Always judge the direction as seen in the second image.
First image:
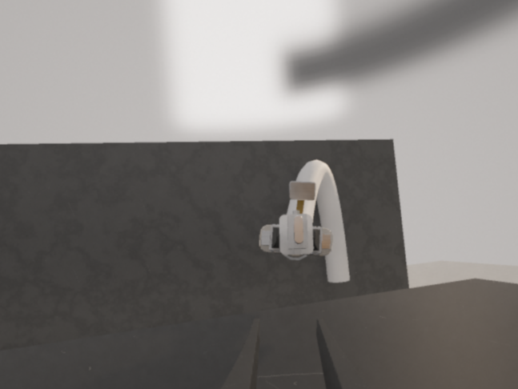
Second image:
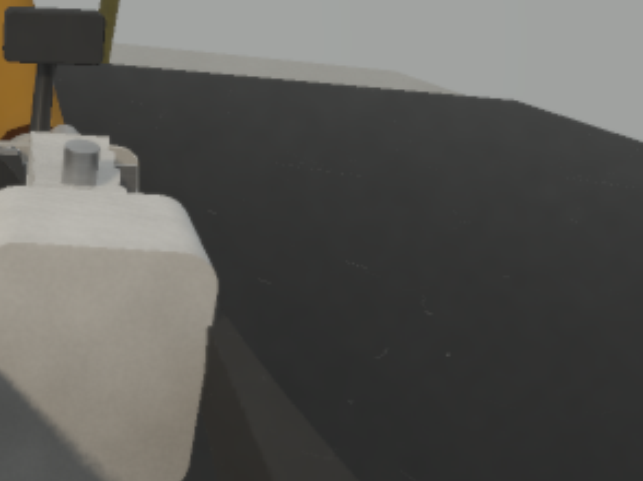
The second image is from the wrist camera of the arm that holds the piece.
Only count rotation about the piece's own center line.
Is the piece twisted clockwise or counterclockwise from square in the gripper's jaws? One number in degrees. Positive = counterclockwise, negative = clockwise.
-5.1

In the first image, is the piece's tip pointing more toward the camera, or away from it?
Toward
